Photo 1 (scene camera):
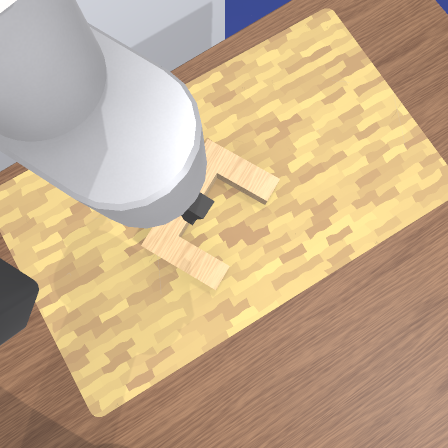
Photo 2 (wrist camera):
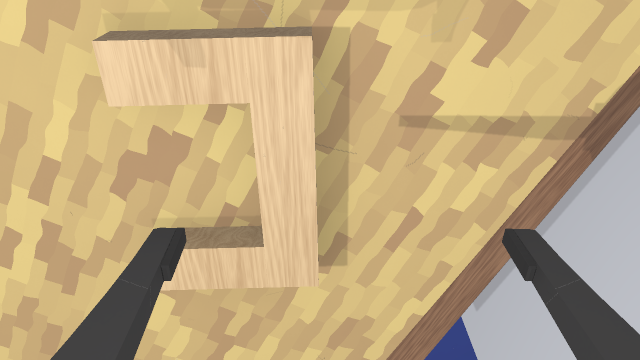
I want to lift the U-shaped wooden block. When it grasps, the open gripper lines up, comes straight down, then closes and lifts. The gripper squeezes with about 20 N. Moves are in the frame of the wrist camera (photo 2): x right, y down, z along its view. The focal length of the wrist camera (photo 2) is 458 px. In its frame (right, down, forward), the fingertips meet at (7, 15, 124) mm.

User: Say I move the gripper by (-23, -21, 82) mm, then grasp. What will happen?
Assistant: It's held firmly, and lifts cleanly.
